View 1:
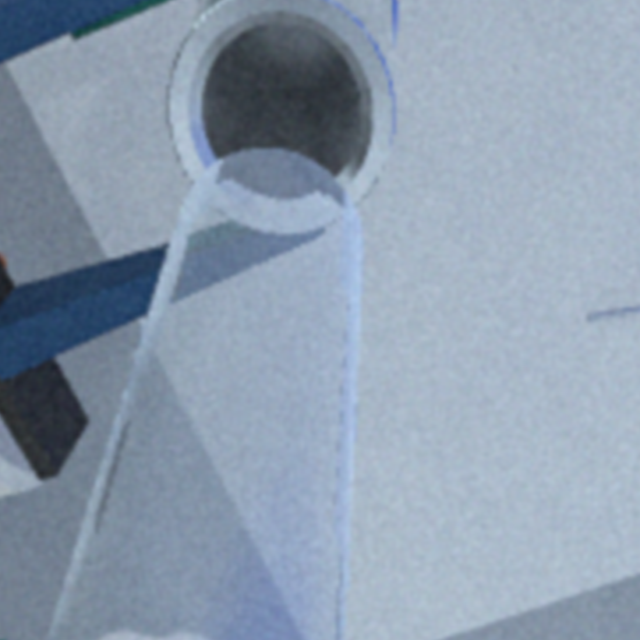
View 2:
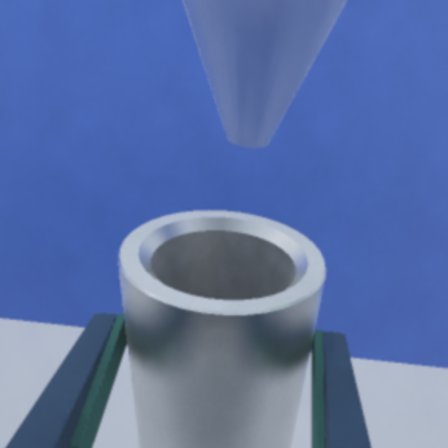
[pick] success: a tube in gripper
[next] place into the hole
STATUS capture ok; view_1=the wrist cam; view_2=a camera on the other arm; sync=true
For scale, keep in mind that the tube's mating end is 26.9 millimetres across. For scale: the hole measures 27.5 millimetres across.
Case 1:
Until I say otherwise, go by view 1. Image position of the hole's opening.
[281, 119]
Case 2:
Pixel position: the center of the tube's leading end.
[281, 179]
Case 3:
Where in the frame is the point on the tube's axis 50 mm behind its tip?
[254, 335]
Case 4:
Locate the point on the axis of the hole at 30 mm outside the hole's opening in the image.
[270, 185]
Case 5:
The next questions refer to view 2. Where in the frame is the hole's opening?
[225, 253]
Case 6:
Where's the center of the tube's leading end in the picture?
[247, 140]
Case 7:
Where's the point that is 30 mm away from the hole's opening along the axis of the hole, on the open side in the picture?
[233, 70]
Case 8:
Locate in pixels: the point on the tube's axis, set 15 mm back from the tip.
[257, 29]
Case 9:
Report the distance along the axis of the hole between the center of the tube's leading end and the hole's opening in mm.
20 mm
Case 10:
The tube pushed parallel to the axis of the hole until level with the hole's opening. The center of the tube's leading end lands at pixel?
[240, 254]
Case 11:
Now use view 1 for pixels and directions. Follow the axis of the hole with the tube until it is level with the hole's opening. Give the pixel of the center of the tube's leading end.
[288, 135]
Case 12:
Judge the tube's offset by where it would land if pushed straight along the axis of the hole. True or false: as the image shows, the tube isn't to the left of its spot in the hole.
True
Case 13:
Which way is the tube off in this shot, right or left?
It's off to the right.
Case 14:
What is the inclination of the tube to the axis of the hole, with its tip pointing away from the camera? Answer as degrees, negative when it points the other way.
-2
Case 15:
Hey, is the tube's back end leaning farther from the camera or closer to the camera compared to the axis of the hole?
farther
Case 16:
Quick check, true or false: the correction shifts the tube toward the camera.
True
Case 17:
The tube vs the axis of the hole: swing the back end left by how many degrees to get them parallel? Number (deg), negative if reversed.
-1
